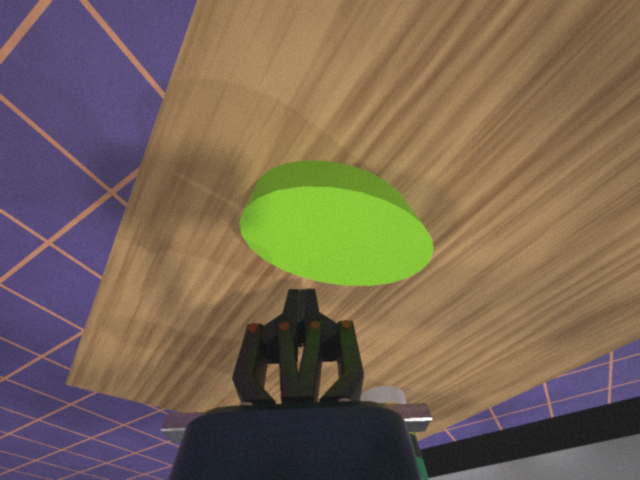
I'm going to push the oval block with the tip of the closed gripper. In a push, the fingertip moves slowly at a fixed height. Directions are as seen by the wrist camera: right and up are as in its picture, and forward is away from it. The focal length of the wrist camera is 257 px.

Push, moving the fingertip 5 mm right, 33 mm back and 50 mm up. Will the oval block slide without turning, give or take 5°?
No.

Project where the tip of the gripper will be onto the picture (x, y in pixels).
(309, 214)

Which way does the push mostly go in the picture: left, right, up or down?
up

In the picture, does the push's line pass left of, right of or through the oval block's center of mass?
Left of it
